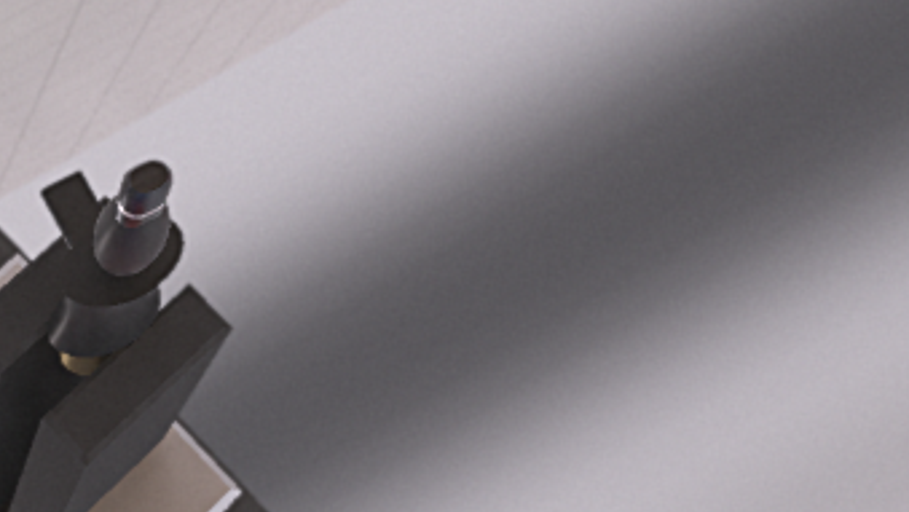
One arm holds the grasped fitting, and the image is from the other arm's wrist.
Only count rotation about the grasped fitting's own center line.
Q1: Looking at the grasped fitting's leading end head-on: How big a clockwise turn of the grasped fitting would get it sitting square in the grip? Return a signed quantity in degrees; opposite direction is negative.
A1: -15
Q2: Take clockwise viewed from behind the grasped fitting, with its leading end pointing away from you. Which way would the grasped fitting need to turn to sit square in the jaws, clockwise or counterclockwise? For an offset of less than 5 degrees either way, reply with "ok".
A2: Clockwise
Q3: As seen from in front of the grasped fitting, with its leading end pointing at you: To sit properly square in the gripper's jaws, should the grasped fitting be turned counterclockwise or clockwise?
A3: Counterclockwise
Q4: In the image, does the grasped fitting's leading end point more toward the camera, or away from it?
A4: Toward
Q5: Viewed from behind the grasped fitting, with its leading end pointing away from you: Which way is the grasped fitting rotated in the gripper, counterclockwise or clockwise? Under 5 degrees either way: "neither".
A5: Counterclockwise
